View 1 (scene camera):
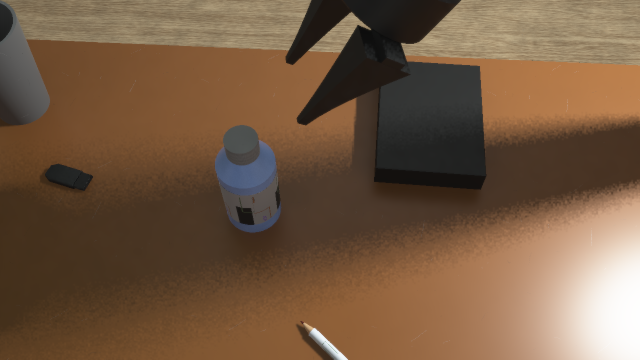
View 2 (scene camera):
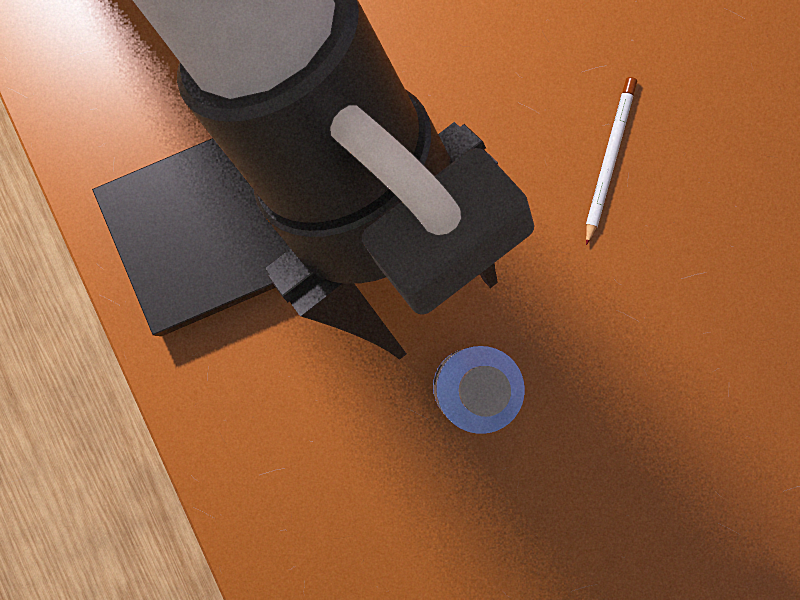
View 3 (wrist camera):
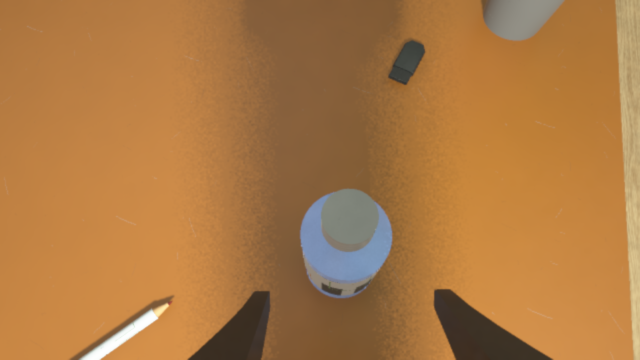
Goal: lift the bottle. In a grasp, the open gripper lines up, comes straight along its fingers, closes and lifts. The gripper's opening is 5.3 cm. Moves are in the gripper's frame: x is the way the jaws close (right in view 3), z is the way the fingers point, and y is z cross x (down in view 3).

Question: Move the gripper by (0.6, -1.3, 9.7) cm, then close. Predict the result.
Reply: It's held firmly, and lifts cleanly.

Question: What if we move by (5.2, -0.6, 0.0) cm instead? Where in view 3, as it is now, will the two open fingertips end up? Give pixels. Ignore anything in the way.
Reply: (432, 279) and (598, 277)

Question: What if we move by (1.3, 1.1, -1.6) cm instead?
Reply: (310, 358) and (491, 356)

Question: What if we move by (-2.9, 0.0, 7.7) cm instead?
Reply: (230, 223) and (335, 222)

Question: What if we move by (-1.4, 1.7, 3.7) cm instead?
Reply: (248, 291) and (375, 290)

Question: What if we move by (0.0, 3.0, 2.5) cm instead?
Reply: (279, 335) and (413, 334)
